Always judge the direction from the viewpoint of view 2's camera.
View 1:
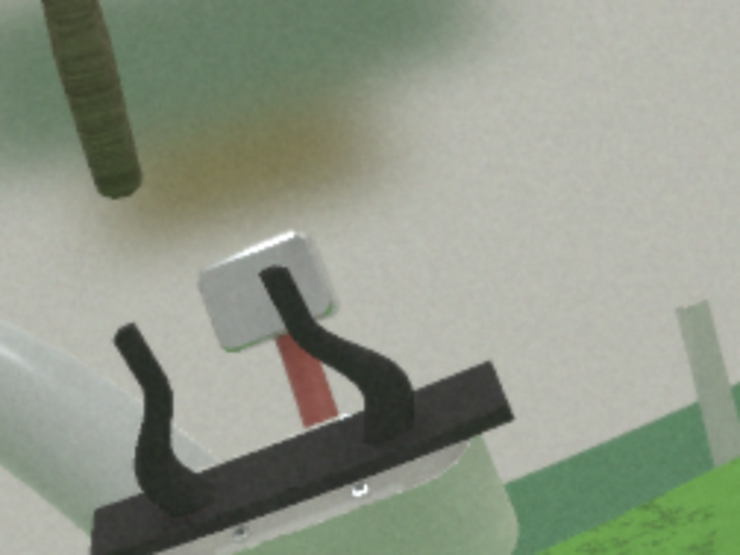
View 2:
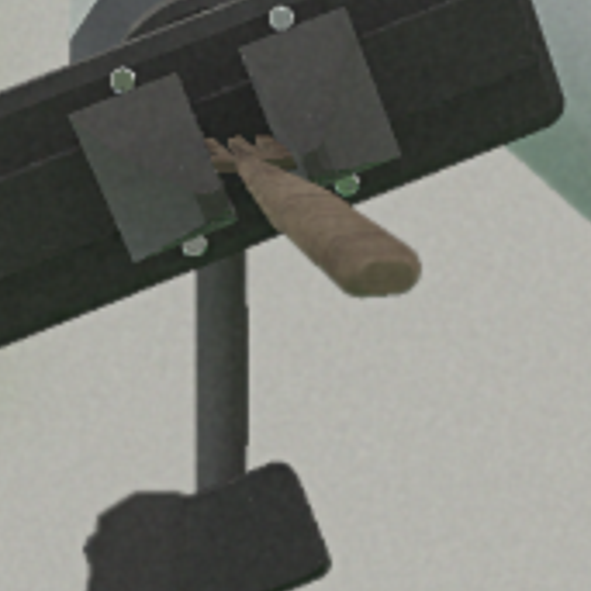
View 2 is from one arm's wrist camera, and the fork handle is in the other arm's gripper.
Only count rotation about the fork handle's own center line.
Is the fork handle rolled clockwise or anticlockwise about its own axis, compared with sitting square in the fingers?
Clockwise

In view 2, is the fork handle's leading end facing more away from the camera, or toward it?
Toward
